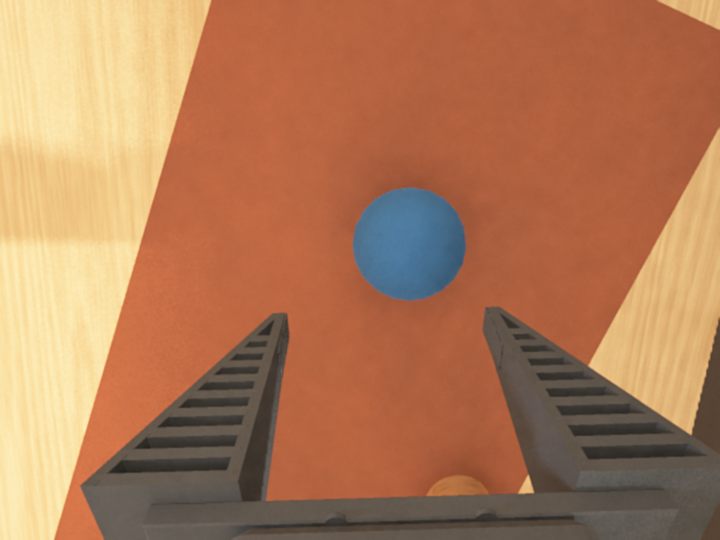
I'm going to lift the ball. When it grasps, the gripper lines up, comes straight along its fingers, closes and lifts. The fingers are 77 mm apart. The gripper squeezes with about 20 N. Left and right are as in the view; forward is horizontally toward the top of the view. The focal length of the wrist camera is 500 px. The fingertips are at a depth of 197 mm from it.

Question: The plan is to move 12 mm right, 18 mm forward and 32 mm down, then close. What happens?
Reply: It's held firmly, and lifts cleanly.
